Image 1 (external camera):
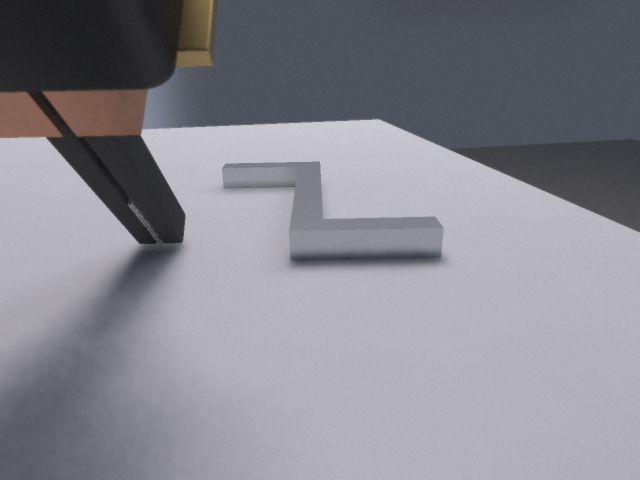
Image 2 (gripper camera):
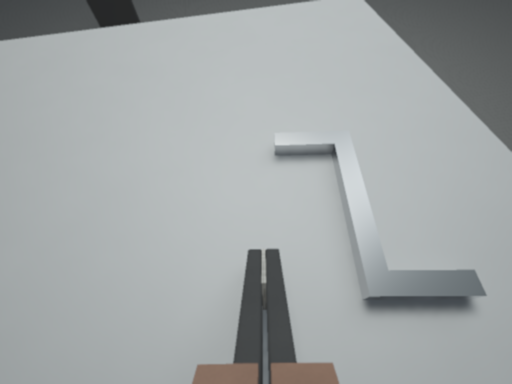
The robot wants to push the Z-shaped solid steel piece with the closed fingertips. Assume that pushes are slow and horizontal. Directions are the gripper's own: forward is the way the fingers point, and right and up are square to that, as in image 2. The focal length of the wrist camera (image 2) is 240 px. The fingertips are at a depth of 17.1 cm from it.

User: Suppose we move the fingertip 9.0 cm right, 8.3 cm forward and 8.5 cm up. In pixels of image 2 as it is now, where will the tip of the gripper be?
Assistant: (353, 134)

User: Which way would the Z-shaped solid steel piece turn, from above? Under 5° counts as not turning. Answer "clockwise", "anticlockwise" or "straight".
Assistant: clockwise

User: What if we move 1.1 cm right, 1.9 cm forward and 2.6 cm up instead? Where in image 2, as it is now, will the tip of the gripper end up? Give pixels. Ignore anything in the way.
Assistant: (277, 215)
